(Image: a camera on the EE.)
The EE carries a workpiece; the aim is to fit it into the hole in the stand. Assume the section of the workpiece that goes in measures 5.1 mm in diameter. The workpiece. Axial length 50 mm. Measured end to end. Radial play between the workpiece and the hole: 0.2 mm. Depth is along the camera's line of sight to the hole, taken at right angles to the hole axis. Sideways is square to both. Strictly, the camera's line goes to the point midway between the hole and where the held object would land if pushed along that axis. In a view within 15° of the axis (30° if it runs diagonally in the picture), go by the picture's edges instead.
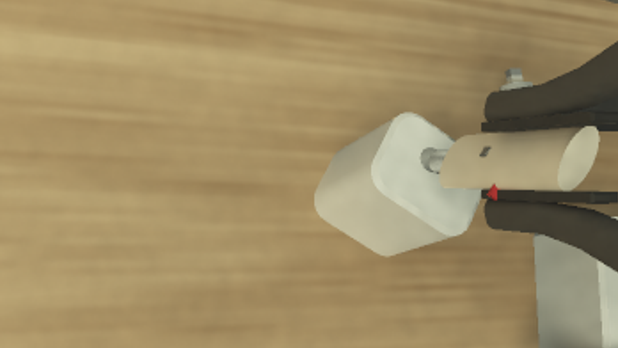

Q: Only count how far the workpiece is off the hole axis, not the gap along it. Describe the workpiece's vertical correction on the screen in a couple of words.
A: Move it up

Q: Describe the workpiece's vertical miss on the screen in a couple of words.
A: Too far down

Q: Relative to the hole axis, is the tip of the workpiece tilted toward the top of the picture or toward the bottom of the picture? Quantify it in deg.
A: up, 11°

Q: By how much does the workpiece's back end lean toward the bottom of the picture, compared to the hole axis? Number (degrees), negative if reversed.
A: +11

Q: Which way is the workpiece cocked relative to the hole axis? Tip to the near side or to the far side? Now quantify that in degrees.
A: far side, 7°

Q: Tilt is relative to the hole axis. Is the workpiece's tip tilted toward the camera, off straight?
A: No.
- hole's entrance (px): [431, 159]
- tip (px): [438, 162]
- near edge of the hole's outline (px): [421, 164]
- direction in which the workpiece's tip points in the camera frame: [-0.44, 0.00, 0.90]
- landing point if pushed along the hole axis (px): [432, 164]
